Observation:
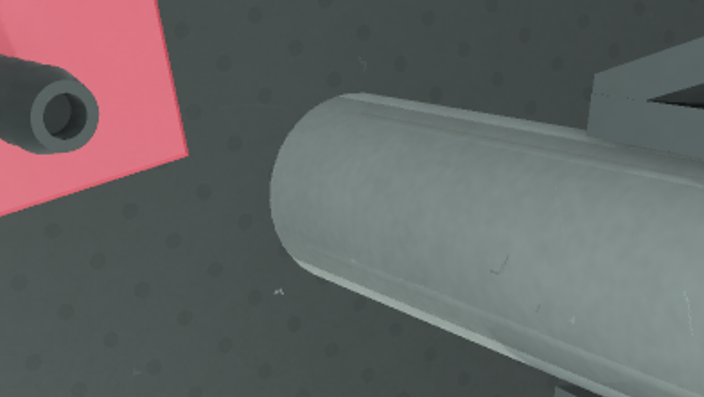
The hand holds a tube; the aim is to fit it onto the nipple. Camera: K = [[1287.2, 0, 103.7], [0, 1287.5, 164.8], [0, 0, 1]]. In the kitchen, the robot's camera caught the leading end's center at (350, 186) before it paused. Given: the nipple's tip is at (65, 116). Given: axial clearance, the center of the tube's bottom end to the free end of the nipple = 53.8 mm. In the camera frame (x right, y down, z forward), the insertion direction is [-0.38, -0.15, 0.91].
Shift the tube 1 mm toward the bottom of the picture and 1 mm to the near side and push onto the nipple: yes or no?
Yes. It's already straight, so go ahead.
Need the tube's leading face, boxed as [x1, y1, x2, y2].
[268, 93, 429, 279]
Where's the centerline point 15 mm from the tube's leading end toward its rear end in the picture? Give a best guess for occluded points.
(488, 227)
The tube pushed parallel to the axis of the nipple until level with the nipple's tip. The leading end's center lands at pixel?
(76, 106)
